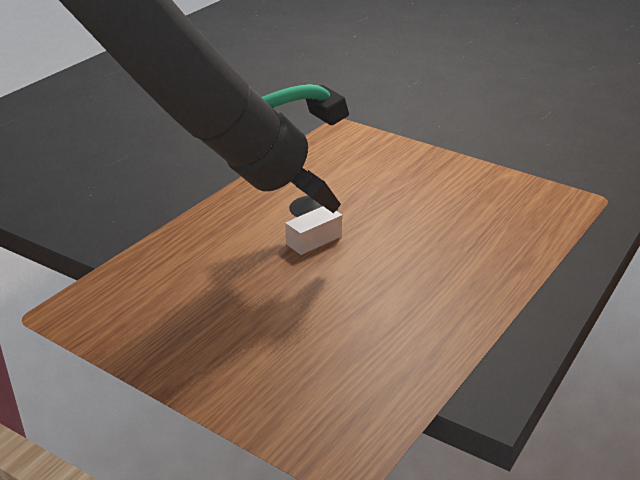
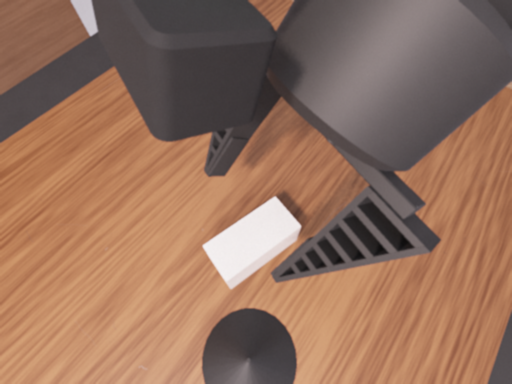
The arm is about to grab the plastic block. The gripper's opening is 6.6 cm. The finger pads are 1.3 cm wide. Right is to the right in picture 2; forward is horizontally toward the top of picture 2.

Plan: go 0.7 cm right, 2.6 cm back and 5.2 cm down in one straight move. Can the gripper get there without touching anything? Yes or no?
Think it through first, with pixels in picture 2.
Path of the gripper's tip: [244, 219] to [257, 284]
Height above the table: 6.1 cm to 0.8 cm
After 4.6 cm, a finger hits the plastic block at [248, 214].
Answer: No
